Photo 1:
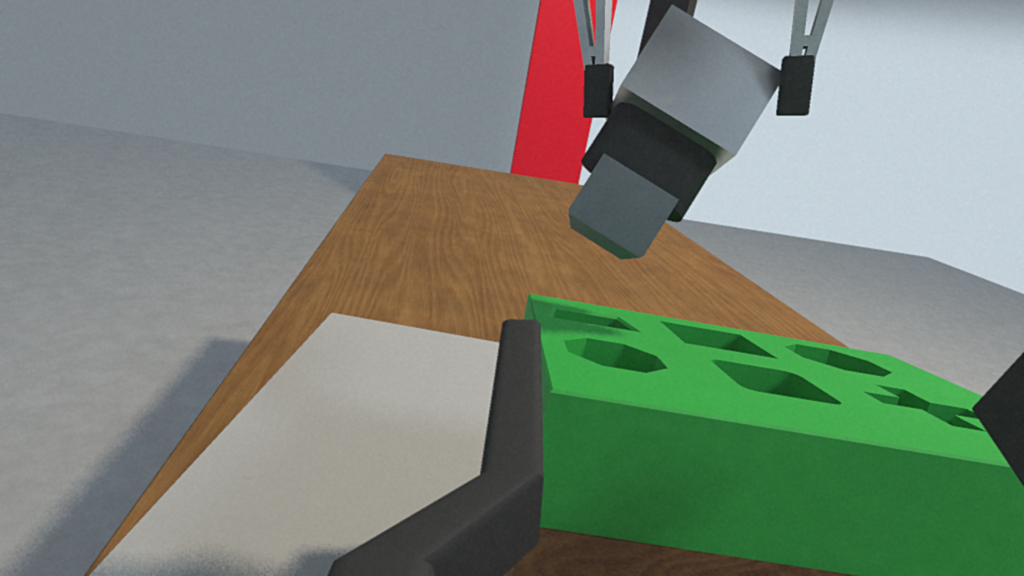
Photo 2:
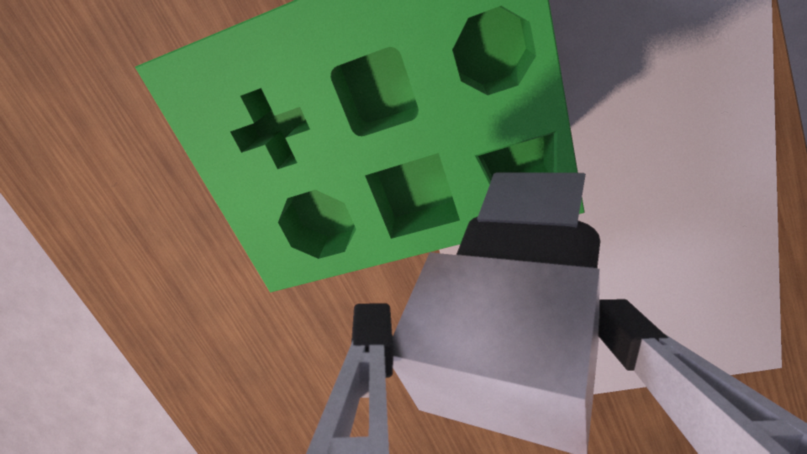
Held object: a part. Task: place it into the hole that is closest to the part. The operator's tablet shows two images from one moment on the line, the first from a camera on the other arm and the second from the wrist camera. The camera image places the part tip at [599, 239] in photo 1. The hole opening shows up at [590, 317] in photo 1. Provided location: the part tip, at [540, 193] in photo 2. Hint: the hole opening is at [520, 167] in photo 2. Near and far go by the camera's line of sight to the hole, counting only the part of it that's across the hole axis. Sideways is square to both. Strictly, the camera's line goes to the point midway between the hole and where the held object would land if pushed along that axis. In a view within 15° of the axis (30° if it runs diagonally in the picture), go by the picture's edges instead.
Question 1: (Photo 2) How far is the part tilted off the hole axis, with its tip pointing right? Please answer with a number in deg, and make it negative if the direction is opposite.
25
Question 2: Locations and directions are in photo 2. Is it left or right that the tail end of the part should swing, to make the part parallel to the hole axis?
right
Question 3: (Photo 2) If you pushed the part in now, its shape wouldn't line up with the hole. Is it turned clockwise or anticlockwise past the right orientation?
It's turned clockwise past it.
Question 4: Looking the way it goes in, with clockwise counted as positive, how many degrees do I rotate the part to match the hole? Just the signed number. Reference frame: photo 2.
-6
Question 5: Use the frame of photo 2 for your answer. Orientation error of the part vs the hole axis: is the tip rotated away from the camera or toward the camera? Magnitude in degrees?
toward, 8°
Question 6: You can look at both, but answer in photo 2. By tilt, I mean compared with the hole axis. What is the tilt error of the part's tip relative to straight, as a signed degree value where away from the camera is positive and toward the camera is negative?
-8°
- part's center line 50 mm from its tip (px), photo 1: [671, 126]
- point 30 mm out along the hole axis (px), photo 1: [606, 237]
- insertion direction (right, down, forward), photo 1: [-0.17, 0.97, 0.17]
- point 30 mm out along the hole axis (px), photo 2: [534, 198]
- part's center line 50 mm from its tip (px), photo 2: [511, 307]
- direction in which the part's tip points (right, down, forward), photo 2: [0.36, -0.71, 0.61]
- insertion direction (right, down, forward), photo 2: [0.07, -0.48, 0.87]
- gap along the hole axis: 28.9 mm
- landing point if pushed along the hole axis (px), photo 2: [526, 164]
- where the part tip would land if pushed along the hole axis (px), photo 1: [584, 316]
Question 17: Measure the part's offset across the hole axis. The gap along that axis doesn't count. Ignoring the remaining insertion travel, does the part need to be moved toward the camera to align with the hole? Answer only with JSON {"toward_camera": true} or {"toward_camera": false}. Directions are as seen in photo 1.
{"toward_camera": false}
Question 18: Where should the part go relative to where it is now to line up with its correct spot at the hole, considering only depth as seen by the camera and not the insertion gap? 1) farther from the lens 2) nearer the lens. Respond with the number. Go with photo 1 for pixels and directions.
1
